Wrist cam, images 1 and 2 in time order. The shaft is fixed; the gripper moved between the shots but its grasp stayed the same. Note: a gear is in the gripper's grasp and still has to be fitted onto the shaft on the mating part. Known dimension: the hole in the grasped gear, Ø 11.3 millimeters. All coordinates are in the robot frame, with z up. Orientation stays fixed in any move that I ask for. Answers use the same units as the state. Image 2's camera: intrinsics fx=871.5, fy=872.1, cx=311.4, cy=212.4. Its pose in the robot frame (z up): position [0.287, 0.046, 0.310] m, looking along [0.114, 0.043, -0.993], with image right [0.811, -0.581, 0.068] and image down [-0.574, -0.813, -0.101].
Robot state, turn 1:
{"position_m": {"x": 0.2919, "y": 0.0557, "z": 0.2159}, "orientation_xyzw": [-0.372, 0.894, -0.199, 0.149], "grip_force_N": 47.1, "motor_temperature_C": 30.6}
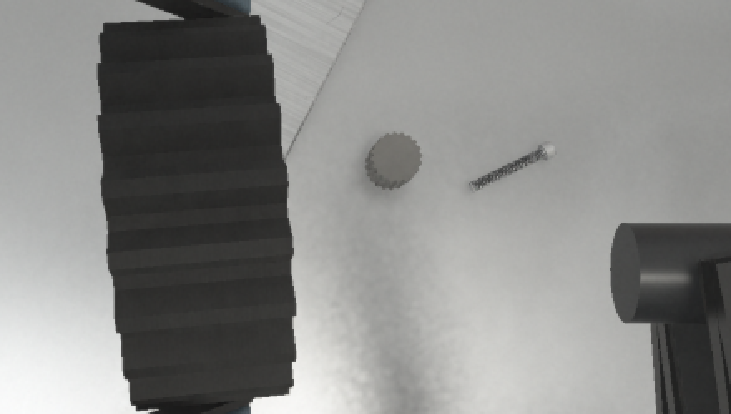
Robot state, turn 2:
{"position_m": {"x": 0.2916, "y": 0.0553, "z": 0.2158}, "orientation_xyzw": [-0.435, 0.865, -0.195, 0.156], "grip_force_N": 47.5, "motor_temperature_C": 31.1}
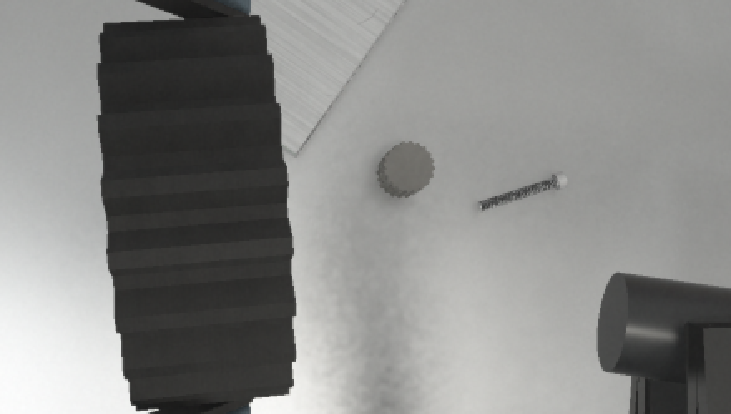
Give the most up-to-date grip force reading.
47.5 N
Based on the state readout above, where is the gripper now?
{"x": 0.2916, "y": 0.0553, "z": 0.2158}
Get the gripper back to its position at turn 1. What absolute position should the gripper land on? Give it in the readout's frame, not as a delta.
{"x": 0.2919, "y": 0.0557, "z": 0.2159}
